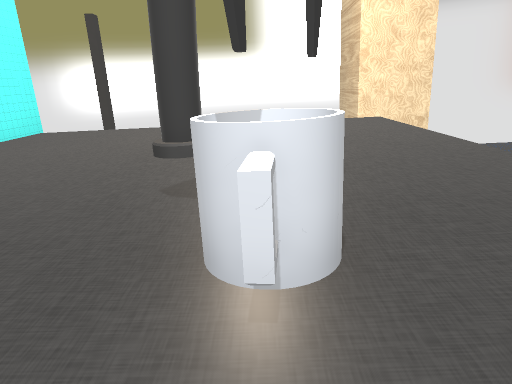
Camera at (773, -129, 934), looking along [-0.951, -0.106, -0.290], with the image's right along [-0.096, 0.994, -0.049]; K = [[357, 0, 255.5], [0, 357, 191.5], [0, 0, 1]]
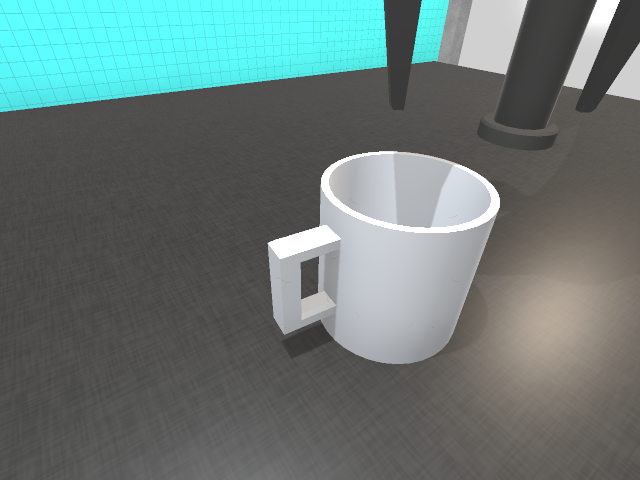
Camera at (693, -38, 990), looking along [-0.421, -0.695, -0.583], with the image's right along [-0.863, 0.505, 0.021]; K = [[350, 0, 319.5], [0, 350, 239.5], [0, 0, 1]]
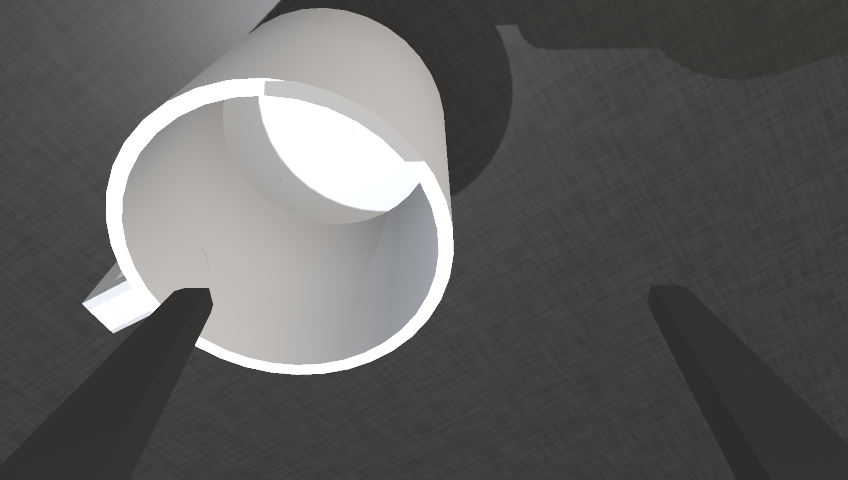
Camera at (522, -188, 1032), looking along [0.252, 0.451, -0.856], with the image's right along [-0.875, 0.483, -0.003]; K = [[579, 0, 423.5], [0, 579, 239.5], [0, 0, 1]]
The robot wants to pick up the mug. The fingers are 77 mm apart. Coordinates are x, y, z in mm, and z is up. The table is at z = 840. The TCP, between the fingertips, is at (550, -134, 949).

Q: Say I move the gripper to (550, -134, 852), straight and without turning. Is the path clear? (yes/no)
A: yes

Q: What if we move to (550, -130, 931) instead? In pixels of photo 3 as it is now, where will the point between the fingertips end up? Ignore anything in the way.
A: (440, 258)

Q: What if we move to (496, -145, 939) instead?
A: (694, 78)

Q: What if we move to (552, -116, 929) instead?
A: (462, 299)

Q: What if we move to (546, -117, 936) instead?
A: (488, 303)
